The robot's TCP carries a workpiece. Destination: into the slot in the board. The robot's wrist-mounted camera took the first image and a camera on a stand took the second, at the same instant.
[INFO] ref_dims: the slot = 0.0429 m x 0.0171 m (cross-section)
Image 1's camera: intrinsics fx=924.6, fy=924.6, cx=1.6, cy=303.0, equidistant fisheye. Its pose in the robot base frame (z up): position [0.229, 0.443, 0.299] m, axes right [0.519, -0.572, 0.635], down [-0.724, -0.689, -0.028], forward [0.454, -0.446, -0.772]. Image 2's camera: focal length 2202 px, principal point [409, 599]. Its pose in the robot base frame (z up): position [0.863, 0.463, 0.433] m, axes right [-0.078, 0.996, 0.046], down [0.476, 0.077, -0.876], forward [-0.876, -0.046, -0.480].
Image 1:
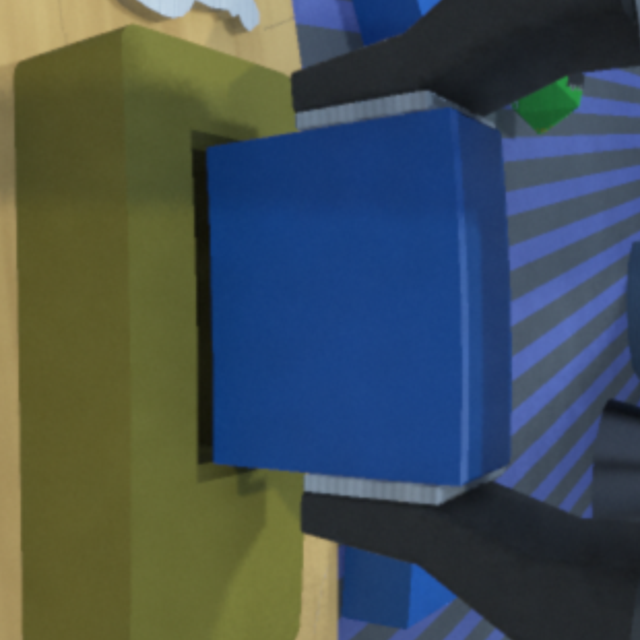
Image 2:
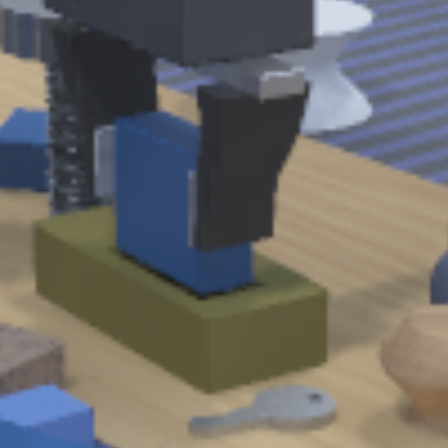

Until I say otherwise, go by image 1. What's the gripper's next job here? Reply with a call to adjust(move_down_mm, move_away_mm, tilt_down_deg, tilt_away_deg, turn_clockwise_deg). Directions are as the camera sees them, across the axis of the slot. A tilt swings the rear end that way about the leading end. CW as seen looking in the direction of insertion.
adjust(0.1, 0.0, 0, 0, 0)
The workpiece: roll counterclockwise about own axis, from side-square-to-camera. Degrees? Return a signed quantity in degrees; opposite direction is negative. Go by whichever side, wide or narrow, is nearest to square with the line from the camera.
-1
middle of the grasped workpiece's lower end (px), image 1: [244, 305]
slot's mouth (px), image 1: [242, 305]
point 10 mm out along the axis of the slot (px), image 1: [303, 303]
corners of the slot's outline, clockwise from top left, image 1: [200, 145], [271, 160], [277, 451], [206, 466]
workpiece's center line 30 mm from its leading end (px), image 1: [441, 298]
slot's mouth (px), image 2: [183, 266]
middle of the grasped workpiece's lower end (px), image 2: [183, 265]
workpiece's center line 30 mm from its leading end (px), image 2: [183, 158]
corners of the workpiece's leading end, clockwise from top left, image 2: [119, 248], [165, 238], [250, 283], [203, 294]
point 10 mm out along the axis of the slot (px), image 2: [183, 231]
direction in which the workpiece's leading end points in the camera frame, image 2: [-0.05, 0.88, 0.48]
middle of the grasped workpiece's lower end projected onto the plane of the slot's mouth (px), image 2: [183, 266]
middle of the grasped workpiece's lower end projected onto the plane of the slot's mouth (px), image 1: [243, 305]
